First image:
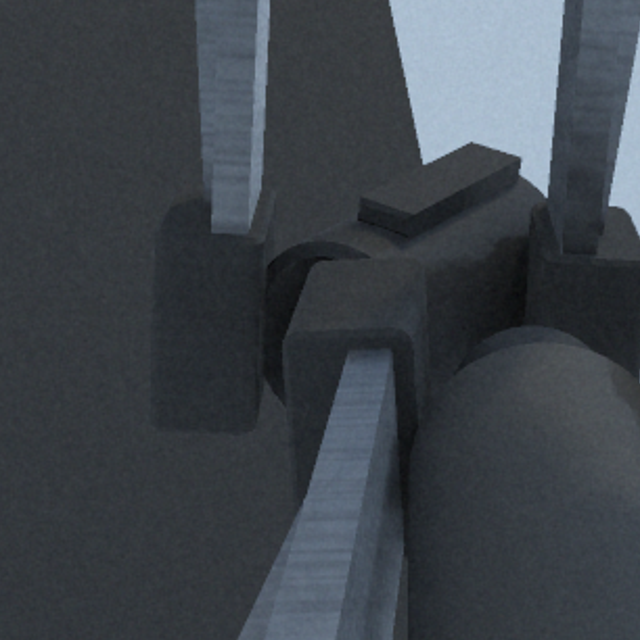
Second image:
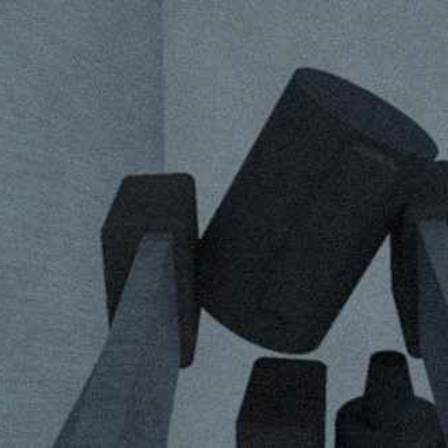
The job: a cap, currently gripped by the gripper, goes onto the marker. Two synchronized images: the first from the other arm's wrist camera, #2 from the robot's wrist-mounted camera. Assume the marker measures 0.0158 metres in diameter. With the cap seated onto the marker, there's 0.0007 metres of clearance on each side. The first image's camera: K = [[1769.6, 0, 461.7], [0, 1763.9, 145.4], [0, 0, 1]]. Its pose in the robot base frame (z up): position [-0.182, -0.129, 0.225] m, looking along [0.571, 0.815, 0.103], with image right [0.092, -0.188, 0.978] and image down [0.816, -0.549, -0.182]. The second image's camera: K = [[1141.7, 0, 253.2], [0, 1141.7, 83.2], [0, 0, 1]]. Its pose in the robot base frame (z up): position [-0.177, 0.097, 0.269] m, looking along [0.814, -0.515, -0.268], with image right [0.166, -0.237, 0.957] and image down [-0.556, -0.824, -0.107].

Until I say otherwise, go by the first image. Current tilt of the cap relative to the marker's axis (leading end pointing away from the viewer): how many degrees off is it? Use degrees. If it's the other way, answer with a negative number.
2
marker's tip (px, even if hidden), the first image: x=524, y=369
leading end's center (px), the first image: x=335, y=344
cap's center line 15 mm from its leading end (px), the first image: x=417, y=294
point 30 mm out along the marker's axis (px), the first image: x=507, y=270
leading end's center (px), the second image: x=252, y=304
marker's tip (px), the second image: x=388, y=357
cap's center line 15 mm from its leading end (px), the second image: x=308, y=209
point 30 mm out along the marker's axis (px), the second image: x=382, y=132
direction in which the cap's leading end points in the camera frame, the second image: [-0.47, 0.84, 0.27]
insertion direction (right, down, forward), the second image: [0.05, 0.98, 0.21]
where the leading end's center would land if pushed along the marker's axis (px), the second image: x=255, y=358
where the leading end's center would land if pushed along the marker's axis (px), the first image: x=332, y=372
